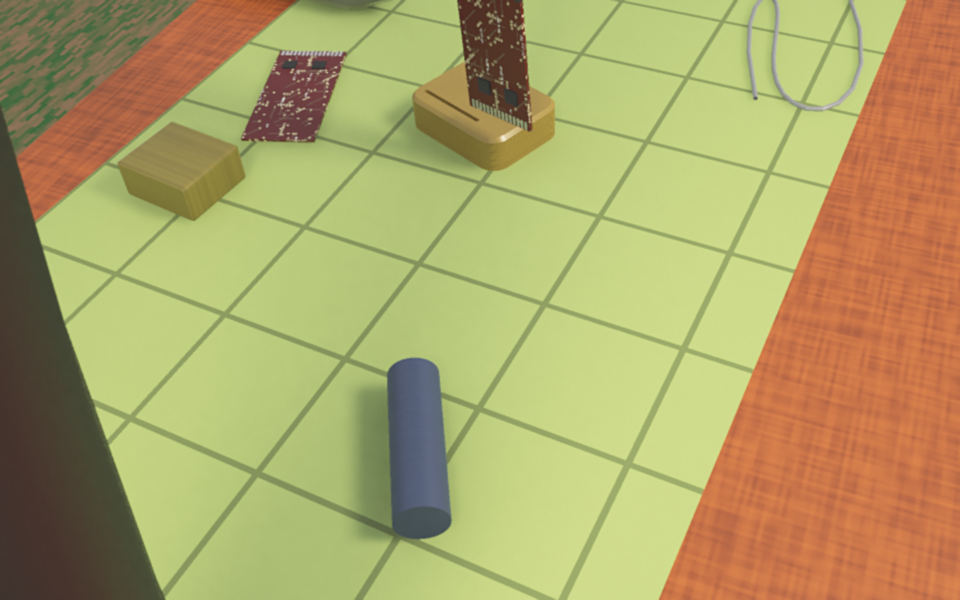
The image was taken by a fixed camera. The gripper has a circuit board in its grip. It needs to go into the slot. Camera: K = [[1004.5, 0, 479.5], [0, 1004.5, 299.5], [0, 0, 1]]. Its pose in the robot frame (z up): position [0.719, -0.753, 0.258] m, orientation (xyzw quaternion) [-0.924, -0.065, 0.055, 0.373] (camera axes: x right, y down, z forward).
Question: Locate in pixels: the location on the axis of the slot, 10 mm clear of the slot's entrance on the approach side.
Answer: (449, 84)
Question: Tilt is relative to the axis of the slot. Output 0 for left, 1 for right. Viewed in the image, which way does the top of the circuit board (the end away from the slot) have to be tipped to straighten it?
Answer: 1
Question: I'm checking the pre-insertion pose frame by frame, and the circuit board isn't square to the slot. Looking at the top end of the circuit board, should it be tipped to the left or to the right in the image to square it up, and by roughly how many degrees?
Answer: To the right, about 2°
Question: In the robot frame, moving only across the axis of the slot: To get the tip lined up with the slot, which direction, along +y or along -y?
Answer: +y
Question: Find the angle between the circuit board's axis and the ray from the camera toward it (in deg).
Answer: 57
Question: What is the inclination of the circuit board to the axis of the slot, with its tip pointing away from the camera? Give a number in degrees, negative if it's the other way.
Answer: -3
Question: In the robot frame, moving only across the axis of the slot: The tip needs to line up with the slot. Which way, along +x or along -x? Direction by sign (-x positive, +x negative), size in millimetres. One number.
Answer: 24.0
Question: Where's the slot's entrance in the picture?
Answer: (451, 105)
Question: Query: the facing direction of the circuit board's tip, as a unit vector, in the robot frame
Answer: [0.05, -0.04, -1.00]
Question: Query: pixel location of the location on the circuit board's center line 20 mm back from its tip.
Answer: (496, 73)
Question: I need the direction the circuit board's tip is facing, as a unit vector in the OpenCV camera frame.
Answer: [0.10, 0.73, 0.68]
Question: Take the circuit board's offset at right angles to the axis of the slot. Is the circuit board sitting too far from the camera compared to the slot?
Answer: No
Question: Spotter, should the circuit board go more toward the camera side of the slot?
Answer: No
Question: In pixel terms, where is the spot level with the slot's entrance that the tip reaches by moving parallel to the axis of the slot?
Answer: (501, 136)
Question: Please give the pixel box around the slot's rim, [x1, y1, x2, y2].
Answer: [423, 89, 479, 121]
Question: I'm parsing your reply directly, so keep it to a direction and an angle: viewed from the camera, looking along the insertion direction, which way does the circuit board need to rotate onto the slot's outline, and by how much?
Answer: clockwise 3°
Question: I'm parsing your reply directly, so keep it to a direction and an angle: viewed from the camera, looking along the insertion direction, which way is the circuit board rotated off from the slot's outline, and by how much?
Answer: counterclockwise 3°
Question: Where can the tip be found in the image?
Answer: (500, 118)
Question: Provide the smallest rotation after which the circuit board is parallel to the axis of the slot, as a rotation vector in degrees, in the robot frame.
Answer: [2, 3, 0]
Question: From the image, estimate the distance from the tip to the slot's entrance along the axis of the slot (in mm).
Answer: 8.9
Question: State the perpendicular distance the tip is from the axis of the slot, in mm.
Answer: 30.9
